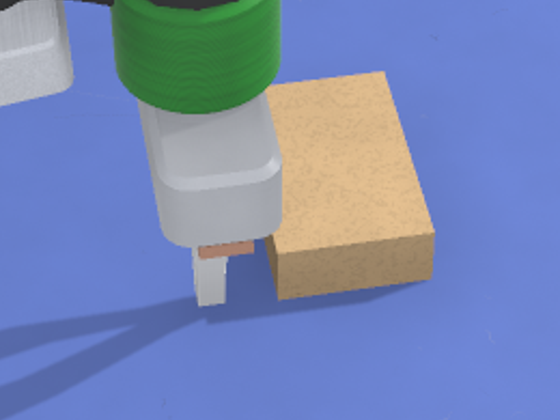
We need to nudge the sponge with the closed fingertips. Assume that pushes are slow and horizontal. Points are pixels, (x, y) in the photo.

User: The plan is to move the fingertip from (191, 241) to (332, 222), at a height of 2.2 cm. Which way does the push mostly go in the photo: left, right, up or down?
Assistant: right

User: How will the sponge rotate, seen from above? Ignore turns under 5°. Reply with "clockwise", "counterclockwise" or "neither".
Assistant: counterclockwise
